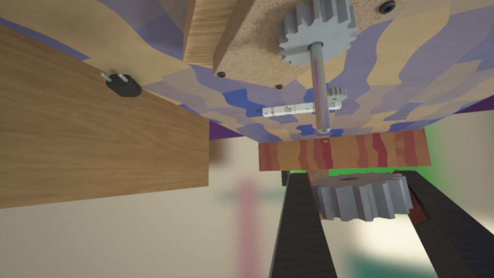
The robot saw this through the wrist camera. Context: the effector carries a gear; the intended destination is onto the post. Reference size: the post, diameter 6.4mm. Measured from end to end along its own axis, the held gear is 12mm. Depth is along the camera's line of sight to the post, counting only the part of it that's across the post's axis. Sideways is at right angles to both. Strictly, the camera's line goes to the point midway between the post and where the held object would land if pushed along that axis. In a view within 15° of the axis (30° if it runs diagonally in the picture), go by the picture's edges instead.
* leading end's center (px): (349, 179)
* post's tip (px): (324, 132)
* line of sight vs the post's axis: 78.8°
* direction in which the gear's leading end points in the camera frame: [-0.15, -0.98, 0.12]
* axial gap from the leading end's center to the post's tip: 22 mm
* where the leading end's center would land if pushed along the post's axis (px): (343, 130)
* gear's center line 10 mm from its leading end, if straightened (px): (352, 202)

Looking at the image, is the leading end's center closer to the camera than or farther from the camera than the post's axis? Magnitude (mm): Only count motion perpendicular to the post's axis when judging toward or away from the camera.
Hard to tell from this view: somewhere between 6 mm closer and 5 mm farther. A closer look or another angle would help.

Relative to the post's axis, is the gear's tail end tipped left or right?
right

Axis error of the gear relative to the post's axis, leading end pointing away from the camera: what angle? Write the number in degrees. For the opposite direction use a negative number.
-6.7

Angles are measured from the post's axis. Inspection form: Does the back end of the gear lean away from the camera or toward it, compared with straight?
The back end leans 6.7° away from the camera.
